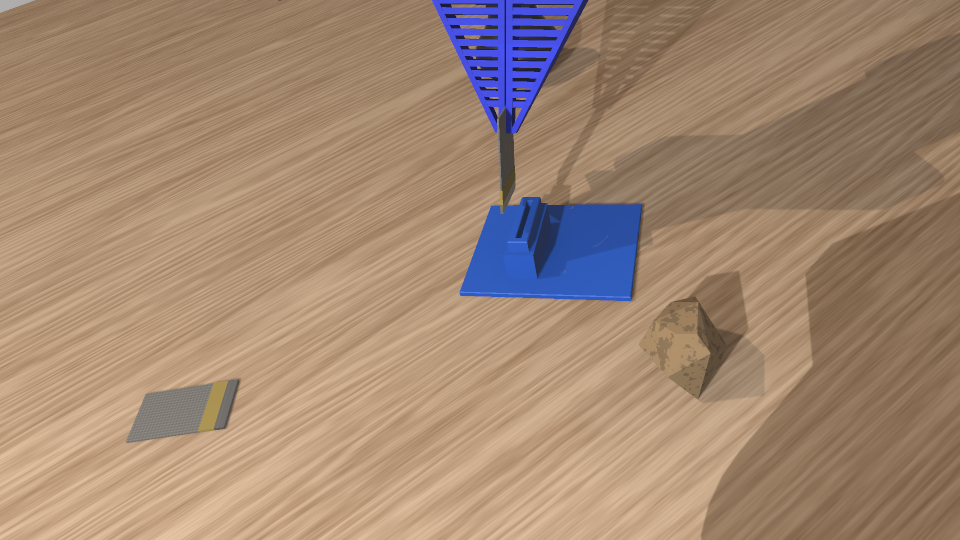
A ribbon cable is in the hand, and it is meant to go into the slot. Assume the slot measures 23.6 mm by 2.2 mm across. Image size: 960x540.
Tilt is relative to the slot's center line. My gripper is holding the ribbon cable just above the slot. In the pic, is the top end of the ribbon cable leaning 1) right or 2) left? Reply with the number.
1
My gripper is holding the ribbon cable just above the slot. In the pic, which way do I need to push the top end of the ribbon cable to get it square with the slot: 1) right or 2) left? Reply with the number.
2
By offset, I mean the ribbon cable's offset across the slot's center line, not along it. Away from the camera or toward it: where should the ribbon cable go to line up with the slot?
Toward it
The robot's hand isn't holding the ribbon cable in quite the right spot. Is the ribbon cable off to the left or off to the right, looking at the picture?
It's off to the left.
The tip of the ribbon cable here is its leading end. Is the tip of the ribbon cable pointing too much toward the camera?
Yes
